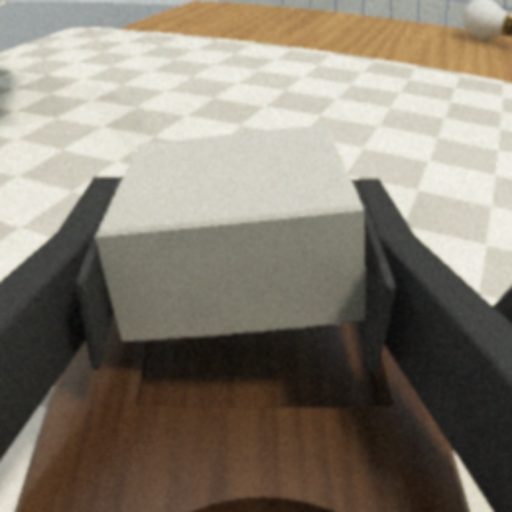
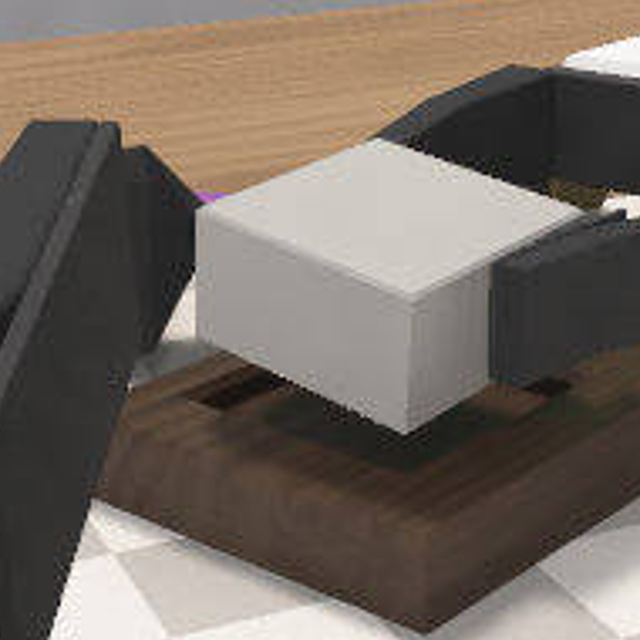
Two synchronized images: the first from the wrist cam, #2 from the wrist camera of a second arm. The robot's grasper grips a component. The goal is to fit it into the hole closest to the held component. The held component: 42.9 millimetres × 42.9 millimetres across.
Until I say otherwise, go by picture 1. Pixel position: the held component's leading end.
[242, 271]

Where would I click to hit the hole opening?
[258, 321]

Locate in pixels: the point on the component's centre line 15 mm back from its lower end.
[234, 205]

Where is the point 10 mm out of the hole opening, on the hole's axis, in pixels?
[259, 283]

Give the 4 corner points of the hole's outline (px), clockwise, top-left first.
[161, 258], [349, 260], [384, 399], [134, 398]

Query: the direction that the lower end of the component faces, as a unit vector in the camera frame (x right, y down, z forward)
[0.13, 0.90, 0.41]

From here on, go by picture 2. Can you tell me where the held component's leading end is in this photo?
[386, 338]

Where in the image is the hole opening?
[387, 385]

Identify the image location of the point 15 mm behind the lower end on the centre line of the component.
[391, 252]

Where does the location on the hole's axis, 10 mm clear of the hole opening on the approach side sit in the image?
[386, 327]

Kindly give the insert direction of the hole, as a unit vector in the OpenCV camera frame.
[0.00, 0.96, 0.27]

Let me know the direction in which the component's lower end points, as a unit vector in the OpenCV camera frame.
[-0.05, 0.92, 0.39]

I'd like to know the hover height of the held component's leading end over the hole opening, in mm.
10

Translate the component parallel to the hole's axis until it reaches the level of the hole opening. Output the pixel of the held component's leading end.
[387, 397]

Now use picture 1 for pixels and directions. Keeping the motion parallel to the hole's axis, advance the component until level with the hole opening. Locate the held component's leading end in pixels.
[241, 309]

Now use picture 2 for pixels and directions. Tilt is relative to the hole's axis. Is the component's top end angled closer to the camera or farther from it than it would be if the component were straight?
It's angled closer to the camera.

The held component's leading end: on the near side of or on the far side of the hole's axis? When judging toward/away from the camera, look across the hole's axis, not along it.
Near side

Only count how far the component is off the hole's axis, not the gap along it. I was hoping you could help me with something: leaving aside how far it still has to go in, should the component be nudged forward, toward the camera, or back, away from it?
back

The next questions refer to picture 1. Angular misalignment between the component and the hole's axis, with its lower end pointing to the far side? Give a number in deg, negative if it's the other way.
-4

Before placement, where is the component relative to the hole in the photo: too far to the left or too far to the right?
It's too far to the left.

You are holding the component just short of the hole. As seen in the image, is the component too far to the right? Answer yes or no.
No
